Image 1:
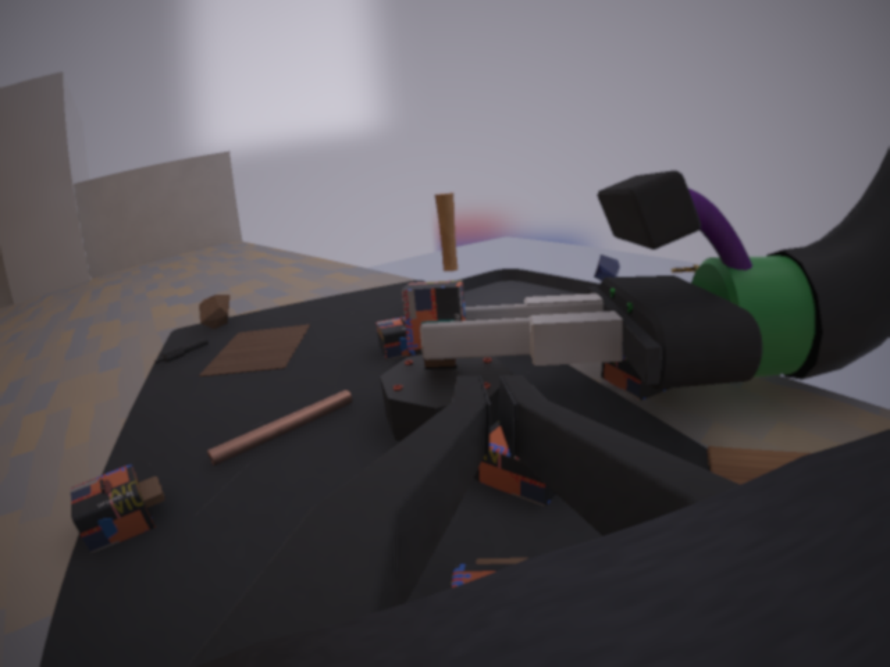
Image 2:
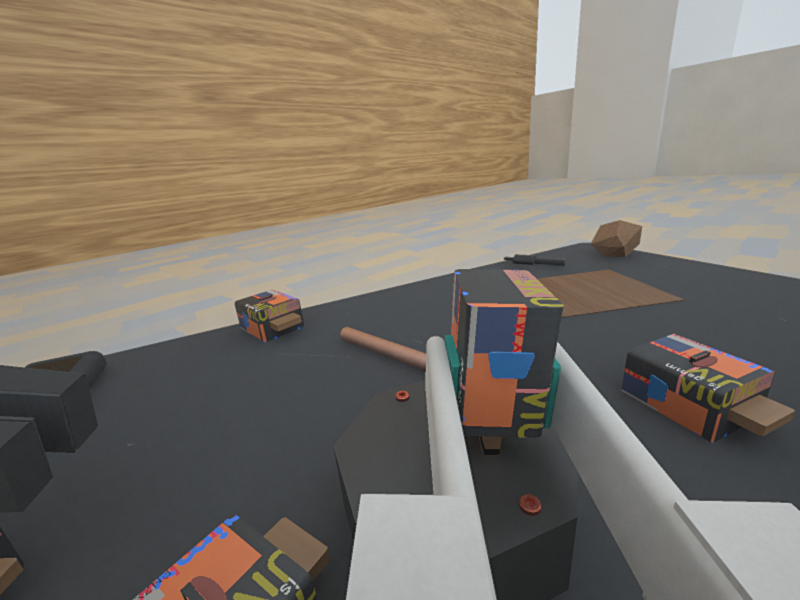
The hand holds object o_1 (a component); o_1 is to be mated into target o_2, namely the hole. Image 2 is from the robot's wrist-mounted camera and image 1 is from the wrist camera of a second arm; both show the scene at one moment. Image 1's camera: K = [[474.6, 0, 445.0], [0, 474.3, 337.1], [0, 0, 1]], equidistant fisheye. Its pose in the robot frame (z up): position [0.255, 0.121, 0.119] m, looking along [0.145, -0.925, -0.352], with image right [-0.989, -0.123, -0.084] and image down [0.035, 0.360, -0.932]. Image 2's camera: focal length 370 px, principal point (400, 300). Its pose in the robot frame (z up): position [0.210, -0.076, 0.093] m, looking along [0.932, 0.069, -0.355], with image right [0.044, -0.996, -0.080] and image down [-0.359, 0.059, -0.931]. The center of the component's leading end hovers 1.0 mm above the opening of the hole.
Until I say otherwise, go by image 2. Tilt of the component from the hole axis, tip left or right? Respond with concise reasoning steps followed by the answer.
Tip at (486, 428)
30 mm back along its center line: (497, 327)
If it were straight, that would be at (487, 327)
The difference has a component of 10.3 px right
At about 4.3 px/mm, that's 10.3 / 4.3 = 2.4 mm
Its tail end leans asin(2.4 / 30) = 5° that way, so its tip points left
So: left
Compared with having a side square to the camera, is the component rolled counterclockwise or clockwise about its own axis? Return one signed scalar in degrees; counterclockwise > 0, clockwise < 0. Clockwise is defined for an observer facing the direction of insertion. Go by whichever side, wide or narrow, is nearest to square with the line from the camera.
14
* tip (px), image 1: (440, 365)
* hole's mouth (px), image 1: (440, 366)
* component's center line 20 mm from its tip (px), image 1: (436, 326)
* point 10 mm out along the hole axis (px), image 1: (438, 348)
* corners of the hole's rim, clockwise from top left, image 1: (425, 365), (456, 364), (456, 368), (424, 369)
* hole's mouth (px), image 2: (486, 431)
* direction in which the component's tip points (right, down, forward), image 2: [0.00, 0.94, 0.35]
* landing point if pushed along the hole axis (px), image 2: (486, 431)
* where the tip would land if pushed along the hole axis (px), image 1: (440, 366)
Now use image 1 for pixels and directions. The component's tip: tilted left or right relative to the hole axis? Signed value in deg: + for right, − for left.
0
